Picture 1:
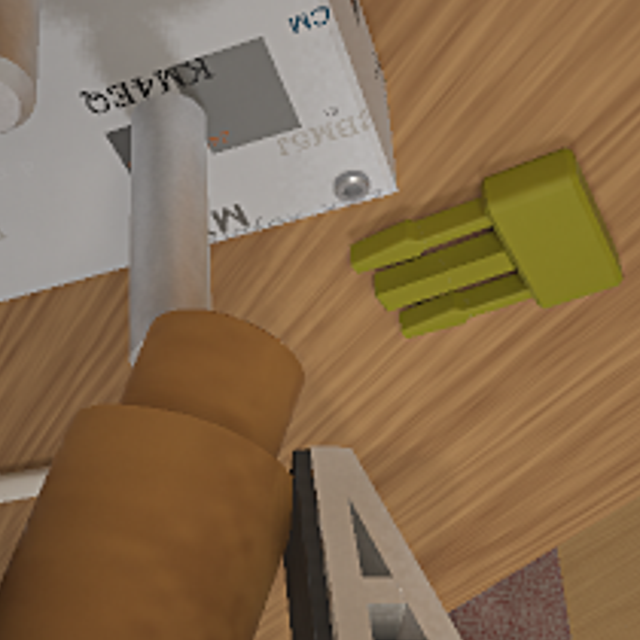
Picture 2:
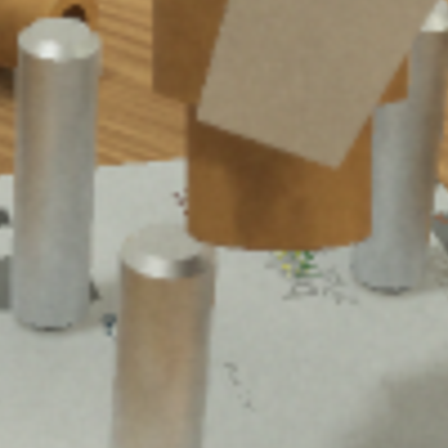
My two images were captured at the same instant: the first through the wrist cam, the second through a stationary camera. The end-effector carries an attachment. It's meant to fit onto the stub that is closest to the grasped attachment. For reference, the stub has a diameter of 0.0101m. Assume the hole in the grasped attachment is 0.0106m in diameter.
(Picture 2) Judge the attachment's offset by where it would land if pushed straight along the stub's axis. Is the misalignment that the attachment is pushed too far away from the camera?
No
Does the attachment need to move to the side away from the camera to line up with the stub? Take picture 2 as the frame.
Yes
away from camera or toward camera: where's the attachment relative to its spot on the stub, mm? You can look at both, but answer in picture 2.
toward camera, 6.5 mm
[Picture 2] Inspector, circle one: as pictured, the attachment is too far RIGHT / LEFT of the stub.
Right
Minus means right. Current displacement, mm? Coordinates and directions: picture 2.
-10.8 mm
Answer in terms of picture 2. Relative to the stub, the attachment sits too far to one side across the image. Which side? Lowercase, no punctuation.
right
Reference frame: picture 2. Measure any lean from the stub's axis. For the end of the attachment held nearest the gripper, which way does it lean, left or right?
left
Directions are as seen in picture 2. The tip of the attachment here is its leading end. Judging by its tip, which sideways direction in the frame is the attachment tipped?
Right
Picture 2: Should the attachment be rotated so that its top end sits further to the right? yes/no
yes
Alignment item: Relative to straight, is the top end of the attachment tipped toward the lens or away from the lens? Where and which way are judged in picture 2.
The top end is tipped 21° away from the lens.
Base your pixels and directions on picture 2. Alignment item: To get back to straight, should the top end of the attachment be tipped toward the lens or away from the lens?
The top end should be tipped 21° toward the lens.
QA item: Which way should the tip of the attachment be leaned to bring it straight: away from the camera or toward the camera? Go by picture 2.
The tip should be leaned 21° away from the camera.
